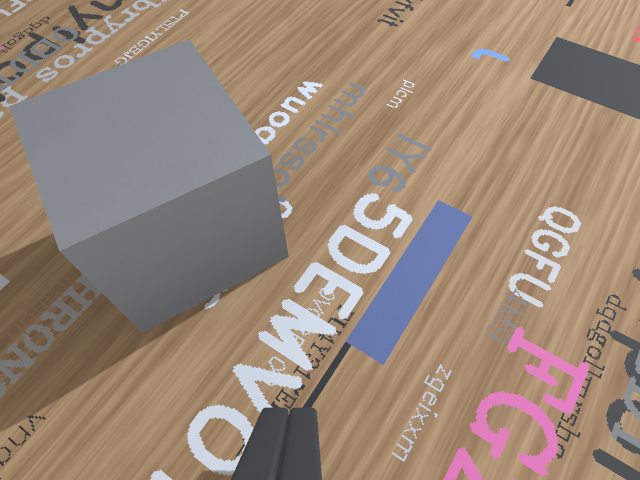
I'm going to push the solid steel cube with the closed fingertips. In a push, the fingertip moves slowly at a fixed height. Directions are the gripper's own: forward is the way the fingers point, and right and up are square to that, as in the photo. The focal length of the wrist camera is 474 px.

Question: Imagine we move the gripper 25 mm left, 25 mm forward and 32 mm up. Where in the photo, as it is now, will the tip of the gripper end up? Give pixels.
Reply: [203, 264]

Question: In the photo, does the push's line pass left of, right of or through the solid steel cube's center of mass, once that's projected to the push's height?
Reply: Through it

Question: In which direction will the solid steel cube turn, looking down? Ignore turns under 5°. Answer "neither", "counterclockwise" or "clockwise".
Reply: neither

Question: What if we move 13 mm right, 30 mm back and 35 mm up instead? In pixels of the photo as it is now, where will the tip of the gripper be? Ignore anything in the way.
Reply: [353, 312]

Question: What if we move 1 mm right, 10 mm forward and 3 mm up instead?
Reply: [295, 395]
